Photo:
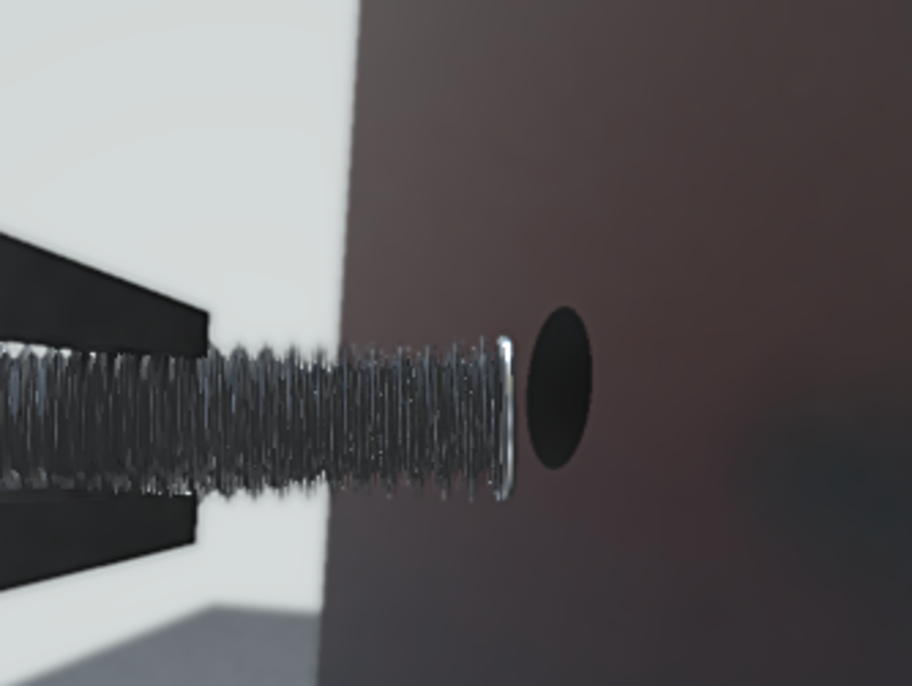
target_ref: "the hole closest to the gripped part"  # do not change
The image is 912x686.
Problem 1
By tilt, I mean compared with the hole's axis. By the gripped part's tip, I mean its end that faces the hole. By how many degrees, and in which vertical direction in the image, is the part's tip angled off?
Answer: 5.0° up
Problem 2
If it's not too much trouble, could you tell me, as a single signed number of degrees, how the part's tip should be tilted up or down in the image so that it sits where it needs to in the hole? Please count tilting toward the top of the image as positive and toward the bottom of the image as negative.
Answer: -5.0°
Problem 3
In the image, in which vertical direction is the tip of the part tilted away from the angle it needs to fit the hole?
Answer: Up
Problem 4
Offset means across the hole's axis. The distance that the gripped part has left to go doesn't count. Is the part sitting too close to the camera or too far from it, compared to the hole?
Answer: Too close
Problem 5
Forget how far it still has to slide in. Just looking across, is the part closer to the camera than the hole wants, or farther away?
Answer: closer
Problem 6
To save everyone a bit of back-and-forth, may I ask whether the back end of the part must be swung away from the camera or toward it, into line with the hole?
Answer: Toward
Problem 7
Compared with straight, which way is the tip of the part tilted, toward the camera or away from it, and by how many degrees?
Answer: Toward the camera, 18.8°
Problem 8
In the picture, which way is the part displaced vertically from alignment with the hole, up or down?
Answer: Down
